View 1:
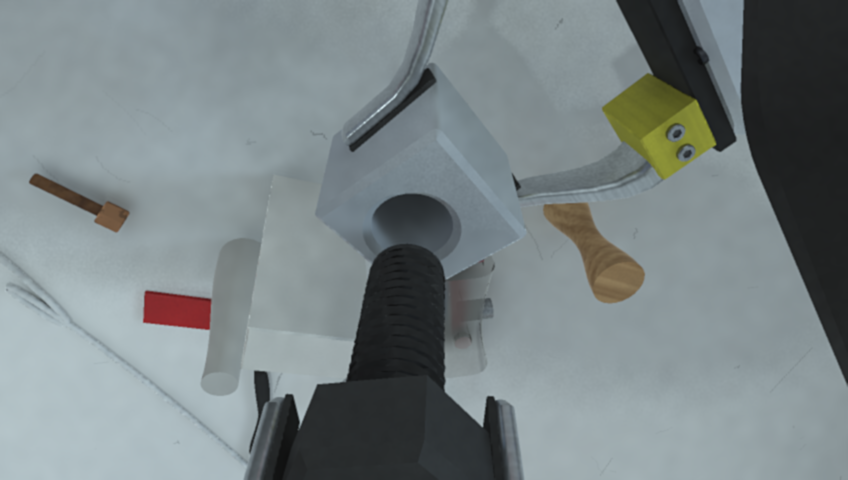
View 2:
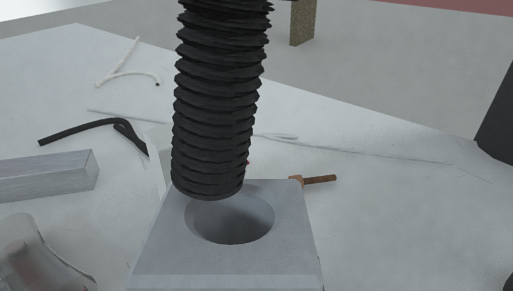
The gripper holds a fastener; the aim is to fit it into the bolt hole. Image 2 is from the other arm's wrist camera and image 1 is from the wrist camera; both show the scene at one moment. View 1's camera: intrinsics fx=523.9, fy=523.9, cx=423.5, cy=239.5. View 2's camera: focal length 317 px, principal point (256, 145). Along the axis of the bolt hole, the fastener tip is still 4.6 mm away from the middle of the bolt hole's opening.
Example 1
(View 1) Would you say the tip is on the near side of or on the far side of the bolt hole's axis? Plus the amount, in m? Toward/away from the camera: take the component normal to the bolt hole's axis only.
far side, 0.0105 m
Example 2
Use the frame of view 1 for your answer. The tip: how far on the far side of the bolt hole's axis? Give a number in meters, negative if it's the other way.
0.0105
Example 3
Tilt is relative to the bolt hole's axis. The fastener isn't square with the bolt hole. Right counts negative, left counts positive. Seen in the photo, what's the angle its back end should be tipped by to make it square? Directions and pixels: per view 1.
-3°
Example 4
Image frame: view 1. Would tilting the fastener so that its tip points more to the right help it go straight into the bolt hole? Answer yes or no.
no
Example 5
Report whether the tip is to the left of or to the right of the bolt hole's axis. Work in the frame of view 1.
left
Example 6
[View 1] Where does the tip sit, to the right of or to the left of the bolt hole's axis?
left
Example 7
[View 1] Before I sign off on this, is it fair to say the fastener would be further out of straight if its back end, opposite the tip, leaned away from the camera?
No
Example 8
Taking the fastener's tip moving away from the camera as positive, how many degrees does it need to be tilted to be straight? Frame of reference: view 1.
-10°
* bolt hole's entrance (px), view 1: (411, 231)
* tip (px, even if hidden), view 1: (407, 274)
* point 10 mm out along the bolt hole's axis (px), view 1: (411, 258)
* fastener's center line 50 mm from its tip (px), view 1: (390, 433)
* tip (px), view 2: (207, 178)
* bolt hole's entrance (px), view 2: (234, 209)
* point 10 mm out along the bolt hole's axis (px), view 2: (232, 176)
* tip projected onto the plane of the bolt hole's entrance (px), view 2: (208, 193)
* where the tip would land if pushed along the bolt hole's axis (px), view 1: (407, 262)
